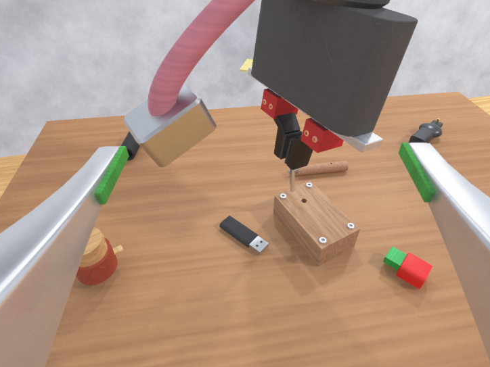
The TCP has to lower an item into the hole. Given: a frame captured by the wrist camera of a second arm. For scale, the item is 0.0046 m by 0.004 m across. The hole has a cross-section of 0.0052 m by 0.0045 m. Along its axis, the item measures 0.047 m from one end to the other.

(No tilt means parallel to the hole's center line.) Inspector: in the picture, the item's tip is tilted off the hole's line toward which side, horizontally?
Right
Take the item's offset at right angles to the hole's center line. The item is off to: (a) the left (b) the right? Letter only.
a
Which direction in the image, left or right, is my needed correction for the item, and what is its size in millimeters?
Right, 11 mm
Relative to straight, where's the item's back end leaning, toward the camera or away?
It's leaning toward the camera.
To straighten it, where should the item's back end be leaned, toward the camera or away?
It should be leaned away from the camera.
